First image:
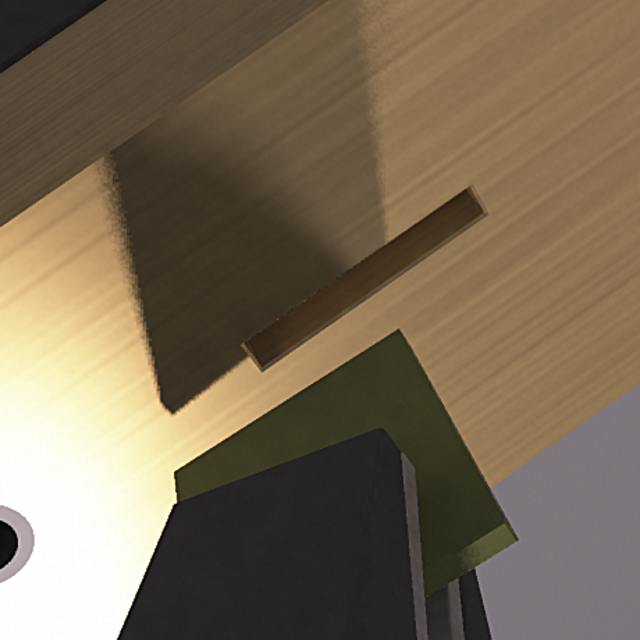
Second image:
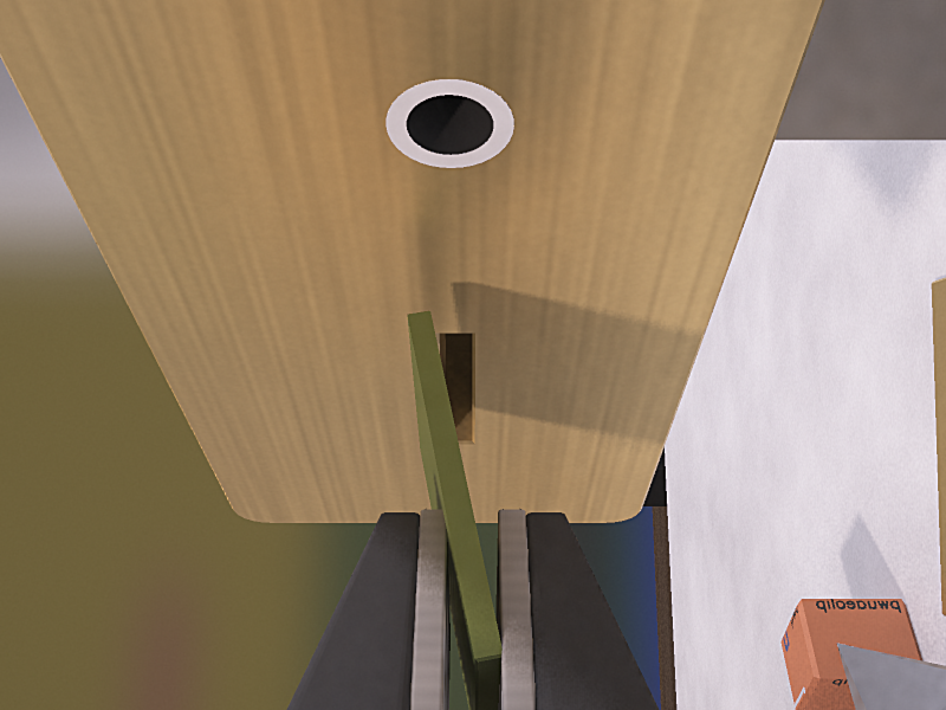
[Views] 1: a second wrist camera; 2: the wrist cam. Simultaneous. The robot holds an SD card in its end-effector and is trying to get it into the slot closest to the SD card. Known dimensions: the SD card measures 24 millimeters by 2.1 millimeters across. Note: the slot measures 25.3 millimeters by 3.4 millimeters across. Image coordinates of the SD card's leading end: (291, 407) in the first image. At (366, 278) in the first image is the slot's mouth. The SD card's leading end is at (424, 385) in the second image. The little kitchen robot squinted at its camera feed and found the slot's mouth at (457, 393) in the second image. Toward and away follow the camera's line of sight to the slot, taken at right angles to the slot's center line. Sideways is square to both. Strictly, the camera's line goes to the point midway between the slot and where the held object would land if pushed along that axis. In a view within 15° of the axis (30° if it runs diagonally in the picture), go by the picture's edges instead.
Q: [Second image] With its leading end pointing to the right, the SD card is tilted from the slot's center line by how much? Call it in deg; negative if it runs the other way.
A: -11
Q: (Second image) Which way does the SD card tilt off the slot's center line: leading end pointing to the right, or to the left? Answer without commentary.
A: left
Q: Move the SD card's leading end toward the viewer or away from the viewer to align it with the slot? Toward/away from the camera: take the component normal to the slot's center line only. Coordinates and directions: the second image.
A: away
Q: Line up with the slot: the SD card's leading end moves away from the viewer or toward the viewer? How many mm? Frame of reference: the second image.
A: away, 12.1 mm
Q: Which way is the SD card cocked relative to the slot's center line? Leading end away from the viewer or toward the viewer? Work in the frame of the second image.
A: away
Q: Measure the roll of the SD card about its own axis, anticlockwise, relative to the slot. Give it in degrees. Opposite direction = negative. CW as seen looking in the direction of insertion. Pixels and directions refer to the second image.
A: 0
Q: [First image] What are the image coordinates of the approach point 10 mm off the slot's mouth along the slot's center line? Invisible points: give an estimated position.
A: (407, 331)
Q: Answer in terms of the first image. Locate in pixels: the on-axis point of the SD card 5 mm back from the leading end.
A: (299, 434)
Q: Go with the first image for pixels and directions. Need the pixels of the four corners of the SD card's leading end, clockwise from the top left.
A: (173, 470), (398, 327), (410, 345), (186, 487)
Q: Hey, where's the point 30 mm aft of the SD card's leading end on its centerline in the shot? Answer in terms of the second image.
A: (483, 684)
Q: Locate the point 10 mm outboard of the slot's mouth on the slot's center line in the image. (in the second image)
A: (456, 477)
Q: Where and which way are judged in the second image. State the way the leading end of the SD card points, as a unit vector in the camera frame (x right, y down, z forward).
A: [-0.19, -0.81, 0.56]
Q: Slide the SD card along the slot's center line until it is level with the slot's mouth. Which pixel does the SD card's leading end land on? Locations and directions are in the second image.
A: (425, 336)
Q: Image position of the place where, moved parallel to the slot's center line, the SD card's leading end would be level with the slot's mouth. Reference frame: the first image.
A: (273, 375)
